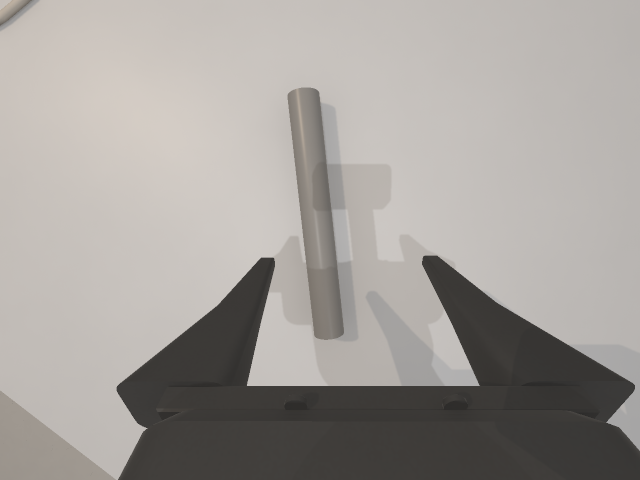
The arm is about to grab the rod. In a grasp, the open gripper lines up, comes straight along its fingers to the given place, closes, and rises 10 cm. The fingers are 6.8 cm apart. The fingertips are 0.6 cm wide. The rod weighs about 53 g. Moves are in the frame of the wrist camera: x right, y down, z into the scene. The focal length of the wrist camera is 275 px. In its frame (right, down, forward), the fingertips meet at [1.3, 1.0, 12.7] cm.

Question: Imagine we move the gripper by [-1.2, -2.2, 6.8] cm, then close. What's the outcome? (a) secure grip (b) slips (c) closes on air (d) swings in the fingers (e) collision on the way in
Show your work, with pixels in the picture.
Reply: Open fingertips: [274, 223] and [369, 222]
Their height above the table: 0.5 cm
Way in: clear.
The fingers overlap it by 1.9 cm from their tips.
Width at the pads: 2.1 cm
Once gripped, the pads press on it about 5° from head-on.
Weight: about 53 g
Center of mass: [316, 217]
The pads can hold that.
Answer: a

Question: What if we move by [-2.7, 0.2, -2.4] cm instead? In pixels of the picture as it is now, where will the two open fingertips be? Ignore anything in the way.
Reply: [192, 272] and [374, 270]

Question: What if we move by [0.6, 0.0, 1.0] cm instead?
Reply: [289, 260] and [426, 258]

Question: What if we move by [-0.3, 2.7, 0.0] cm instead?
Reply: [269, 320] and [416, 319]

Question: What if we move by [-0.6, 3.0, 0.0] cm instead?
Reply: [261, 327] and [408, 326]
